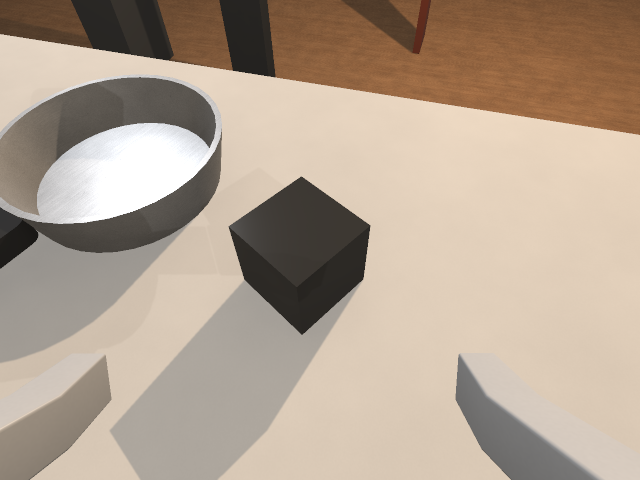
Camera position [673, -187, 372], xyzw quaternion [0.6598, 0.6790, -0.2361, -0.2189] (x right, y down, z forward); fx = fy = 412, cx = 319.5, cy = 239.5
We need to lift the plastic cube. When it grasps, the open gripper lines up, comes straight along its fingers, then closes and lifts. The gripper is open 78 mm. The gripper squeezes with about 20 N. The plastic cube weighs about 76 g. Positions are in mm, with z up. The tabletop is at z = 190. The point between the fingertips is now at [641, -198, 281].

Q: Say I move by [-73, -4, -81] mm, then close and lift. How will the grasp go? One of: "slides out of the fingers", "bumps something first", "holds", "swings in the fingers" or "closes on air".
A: slides out of the fingers
